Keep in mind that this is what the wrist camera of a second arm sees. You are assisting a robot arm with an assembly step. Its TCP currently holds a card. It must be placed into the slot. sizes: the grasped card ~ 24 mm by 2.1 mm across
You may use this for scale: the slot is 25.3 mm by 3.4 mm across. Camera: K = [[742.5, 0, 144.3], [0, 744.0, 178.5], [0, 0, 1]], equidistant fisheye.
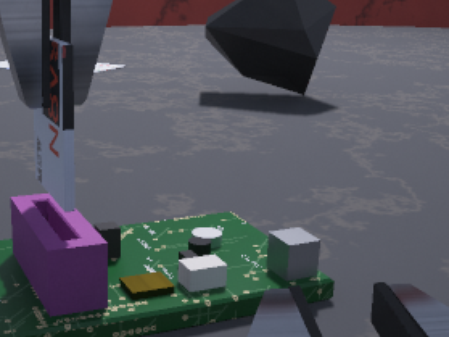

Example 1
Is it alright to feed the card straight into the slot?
Yes. It's lined up and straight, so slide it straight in.
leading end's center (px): [53, 193]
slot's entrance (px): [54, 218]
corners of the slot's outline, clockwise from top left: [32, 200], [47, 199], [79, 238], [62, 240]
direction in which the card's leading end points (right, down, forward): [-0.01, 0.96, 0.29]
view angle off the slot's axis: 70°
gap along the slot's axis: 5 mm
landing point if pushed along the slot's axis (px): [54, 218]
